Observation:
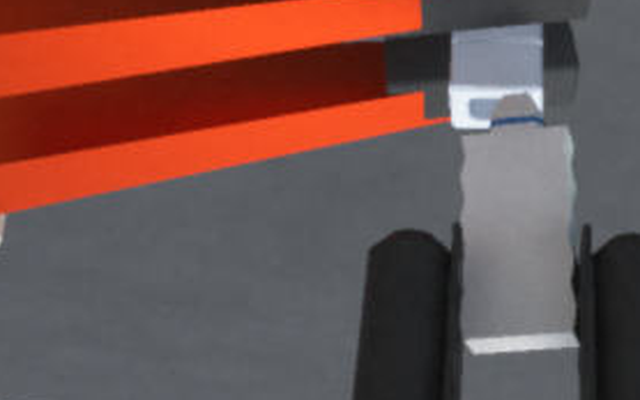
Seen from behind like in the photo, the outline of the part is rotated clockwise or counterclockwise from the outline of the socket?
counterclockwise

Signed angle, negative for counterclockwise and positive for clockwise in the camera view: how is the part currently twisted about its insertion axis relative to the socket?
-11°

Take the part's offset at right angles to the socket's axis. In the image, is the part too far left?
No

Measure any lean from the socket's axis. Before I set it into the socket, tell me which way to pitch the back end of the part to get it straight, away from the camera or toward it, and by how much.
Toward the camera by 4°

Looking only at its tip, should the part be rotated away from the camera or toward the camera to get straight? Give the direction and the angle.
Away from the camera, 4°

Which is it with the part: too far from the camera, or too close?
Too close to the camera, 5.5 mm.

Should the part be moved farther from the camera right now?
Yes

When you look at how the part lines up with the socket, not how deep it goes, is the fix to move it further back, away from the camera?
Yes

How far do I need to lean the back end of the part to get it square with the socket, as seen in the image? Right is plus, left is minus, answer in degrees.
-2°

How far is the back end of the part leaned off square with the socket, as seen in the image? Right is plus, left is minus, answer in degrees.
2°

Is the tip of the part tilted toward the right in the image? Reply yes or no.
no

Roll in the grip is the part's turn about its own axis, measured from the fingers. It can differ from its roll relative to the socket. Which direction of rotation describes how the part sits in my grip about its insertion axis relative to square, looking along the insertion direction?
Counterclockwise

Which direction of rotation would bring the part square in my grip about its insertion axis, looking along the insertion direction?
Clockwise
